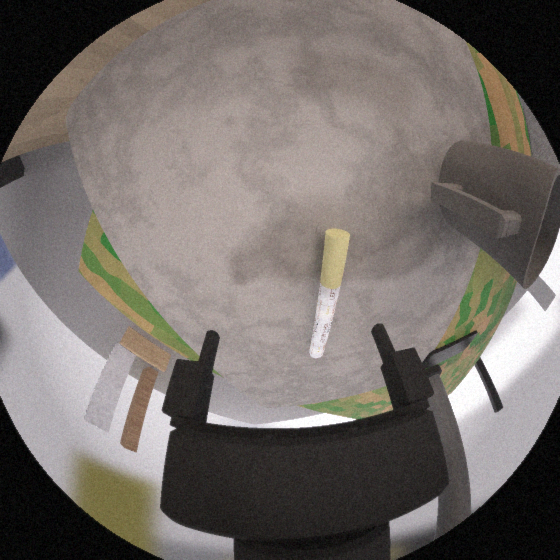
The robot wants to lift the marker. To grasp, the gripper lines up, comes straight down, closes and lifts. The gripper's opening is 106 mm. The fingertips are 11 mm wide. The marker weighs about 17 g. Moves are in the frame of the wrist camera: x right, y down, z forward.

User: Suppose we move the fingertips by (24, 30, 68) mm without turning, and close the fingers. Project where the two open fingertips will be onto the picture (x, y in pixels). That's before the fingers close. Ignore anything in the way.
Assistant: (264, 344) and (360, 338)

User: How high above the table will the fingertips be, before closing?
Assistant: 7 mm

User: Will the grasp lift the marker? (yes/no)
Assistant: yes

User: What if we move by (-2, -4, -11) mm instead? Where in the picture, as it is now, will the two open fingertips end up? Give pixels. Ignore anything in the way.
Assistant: (210, 333) and (376, 326)

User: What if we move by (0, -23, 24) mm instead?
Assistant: (227, 298) and (359, 294)

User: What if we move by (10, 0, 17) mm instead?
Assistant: (238, 328) and (372, 322)

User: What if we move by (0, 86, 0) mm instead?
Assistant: (230, 426) and (356, 420)
